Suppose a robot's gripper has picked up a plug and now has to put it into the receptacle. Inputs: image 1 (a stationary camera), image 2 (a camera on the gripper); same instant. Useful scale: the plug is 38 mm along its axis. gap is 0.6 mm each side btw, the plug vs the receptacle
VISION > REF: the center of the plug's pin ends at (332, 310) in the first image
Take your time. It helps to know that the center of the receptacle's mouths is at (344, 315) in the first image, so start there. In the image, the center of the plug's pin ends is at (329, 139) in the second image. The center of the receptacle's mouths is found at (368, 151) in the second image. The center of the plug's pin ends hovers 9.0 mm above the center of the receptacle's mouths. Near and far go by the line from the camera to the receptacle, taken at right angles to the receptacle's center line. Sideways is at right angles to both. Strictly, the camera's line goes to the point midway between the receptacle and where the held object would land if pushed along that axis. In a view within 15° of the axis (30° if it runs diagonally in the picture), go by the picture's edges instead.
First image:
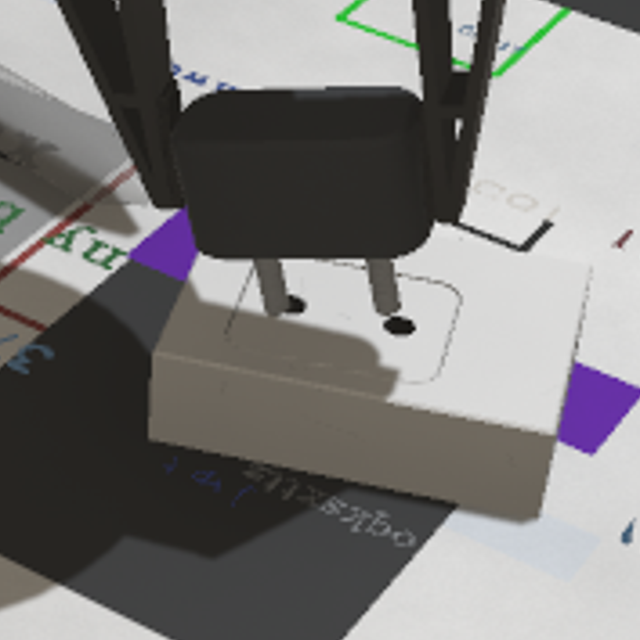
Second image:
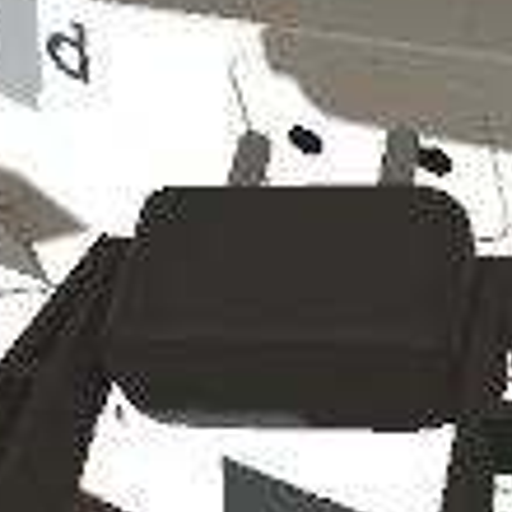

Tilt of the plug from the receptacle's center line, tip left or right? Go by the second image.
Left
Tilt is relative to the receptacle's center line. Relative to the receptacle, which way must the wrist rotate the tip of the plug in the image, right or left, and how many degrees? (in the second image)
Right, 12 degrees
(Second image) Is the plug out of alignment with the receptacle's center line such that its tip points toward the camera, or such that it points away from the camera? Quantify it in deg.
Away, 8 deg
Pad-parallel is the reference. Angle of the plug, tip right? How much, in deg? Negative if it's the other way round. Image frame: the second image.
-4
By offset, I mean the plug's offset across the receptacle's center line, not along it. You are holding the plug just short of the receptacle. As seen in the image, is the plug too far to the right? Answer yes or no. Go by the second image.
No
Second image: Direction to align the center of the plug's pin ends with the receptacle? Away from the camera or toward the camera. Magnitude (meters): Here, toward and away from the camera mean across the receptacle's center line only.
Away, 0.0095 m
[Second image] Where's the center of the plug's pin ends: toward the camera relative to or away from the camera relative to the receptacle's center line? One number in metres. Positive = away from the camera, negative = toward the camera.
-0.0095
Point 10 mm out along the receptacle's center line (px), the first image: (349, 268)
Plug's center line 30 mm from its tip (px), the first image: (301, 156)
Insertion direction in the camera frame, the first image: [-0.06, 0.78, 0.62]
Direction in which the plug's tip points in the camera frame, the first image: [0.18, 0.80, 0.57]
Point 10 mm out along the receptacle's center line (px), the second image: (340, 204)
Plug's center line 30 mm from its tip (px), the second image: (289, 329)
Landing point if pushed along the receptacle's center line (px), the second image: (356, 91)
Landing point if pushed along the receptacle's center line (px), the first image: (328, 352)
